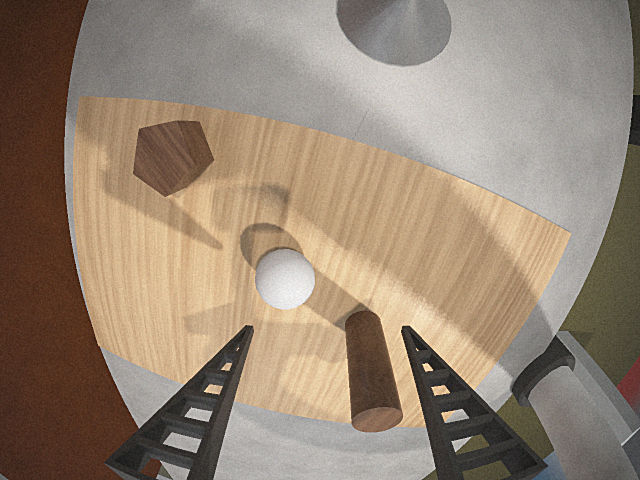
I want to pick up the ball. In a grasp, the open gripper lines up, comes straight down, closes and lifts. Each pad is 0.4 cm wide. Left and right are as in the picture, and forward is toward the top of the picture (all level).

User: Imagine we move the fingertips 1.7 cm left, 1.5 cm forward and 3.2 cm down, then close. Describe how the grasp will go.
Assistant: It's held firmly, and lifts cleanly.
